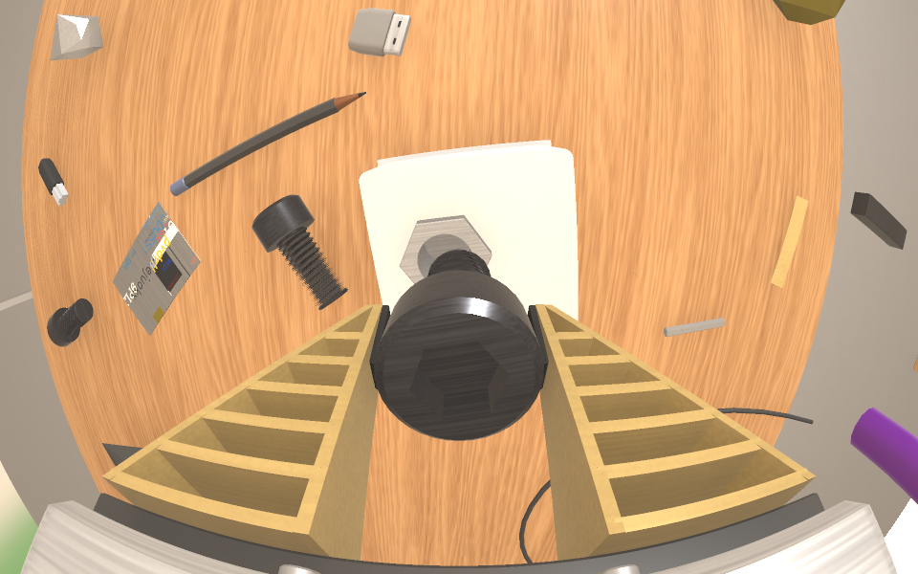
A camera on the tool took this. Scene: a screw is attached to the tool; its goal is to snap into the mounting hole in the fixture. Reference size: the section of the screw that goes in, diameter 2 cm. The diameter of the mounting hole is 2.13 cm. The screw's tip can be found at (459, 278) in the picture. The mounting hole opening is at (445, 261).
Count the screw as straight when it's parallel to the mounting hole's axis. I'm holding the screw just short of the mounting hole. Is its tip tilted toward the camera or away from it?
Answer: Away from the camera.

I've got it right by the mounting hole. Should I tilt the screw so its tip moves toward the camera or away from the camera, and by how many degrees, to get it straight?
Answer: Tip toward the camera, 2.8°

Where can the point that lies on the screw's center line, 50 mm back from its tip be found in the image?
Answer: (459, 358)

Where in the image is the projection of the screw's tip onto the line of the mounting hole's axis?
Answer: (441, 288)

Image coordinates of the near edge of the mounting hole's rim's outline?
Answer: (447, 234)

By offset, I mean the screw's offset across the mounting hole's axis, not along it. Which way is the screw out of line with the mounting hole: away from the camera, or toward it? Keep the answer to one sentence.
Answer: It is out of line toward the camera.

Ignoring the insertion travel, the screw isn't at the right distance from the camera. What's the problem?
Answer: It's too close to the camera.

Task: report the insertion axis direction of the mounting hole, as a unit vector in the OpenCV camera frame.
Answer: [0.01, -0.38, 0.93]

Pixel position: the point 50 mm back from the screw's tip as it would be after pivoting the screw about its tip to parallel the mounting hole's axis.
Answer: (456, 369)

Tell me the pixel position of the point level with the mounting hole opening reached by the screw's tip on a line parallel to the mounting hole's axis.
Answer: (459, 253)

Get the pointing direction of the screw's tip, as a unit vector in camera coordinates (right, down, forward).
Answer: [0.00, -0.33, 0.94]

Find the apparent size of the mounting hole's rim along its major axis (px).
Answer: 56 px

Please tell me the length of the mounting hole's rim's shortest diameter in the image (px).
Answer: 53 px
